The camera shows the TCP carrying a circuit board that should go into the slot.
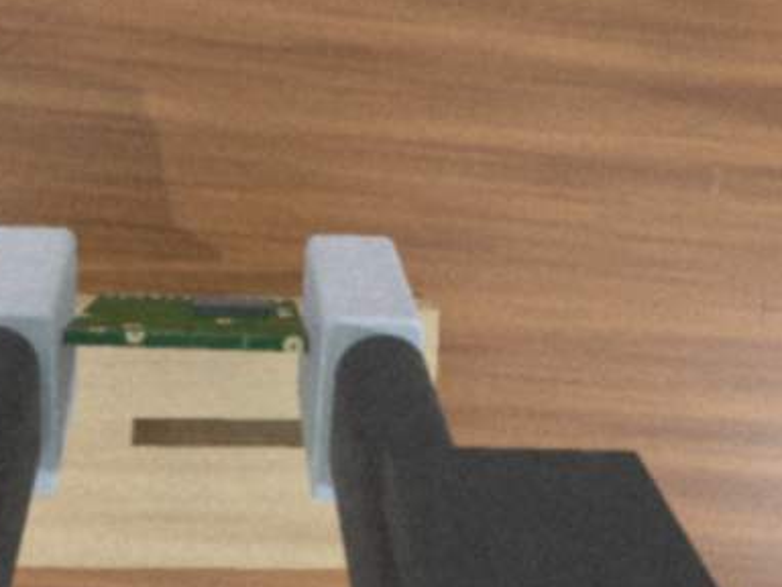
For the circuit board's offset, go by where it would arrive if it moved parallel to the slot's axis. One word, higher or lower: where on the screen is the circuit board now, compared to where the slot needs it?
higher
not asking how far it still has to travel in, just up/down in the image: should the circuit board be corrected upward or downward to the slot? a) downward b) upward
a
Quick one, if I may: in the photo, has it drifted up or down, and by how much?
Up, 18.1 mm
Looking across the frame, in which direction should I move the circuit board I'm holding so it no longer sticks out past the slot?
To the right.
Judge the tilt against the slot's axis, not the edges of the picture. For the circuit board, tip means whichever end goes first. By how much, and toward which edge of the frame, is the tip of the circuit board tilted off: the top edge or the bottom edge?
5° toward the bottom edge
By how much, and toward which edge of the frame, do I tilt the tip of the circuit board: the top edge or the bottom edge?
5° toward the top edge
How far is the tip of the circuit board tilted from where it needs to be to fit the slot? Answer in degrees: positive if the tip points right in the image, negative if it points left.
+2°
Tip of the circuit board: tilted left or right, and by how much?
Right by 2°
